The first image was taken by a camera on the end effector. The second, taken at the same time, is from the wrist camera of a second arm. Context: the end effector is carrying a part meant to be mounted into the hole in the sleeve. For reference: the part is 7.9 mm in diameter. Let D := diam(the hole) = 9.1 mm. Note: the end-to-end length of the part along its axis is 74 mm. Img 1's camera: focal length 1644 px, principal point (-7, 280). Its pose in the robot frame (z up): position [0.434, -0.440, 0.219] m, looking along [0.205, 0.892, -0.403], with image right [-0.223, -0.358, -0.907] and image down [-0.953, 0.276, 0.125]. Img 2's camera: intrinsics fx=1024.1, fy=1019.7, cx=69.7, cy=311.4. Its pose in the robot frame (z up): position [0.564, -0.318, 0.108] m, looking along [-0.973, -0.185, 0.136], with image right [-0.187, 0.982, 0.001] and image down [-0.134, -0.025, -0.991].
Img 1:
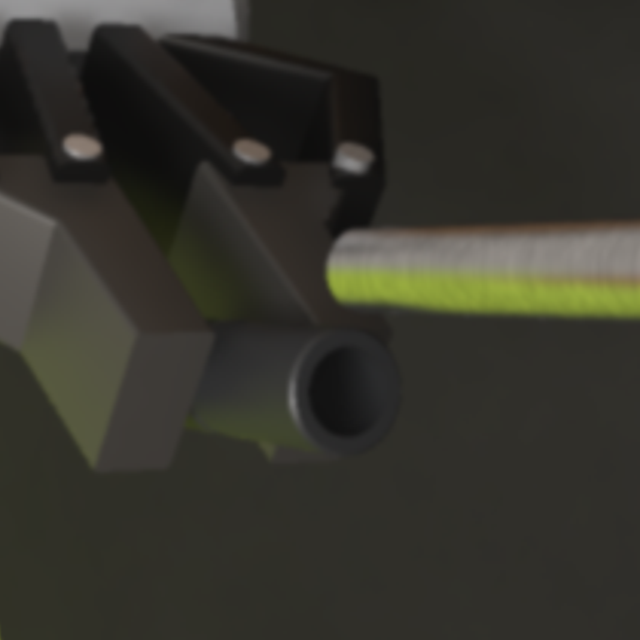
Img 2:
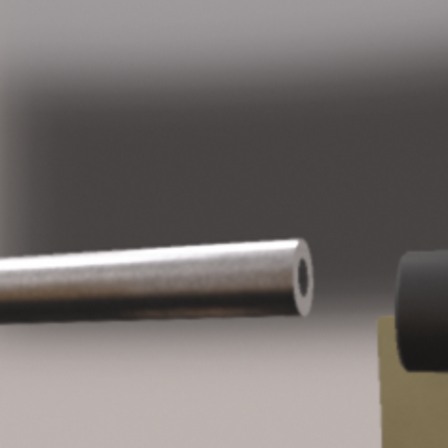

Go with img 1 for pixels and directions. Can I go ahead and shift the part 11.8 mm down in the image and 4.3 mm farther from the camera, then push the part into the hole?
Yes. It's already straight, so go ahead.
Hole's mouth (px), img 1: (348, 391)
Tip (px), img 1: (362, 270)
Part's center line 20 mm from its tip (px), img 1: (503, 270)
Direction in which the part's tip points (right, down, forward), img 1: [-0.38, -0.01, 0.93]
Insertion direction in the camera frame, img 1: [-0.35, 0.00, 0.94]
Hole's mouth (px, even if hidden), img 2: (404, 311)
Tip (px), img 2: (303, 277)
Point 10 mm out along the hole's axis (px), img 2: (311, 311)
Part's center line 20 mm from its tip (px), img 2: (122, 286)
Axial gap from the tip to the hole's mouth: 7.9 mm
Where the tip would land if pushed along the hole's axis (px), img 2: (384, 276)
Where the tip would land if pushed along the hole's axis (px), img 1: (317, 270)

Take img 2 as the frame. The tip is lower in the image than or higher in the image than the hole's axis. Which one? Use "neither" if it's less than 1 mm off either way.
Higher

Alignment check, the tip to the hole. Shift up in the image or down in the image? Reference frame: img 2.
Down

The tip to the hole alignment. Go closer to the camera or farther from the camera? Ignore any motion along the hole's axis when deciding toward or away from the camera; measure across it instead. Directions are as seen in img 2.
Farther

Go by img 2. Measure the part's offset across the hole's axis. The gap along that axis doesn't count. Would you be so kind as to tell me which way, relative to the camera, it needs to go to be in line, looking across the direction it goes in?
Away from the camera
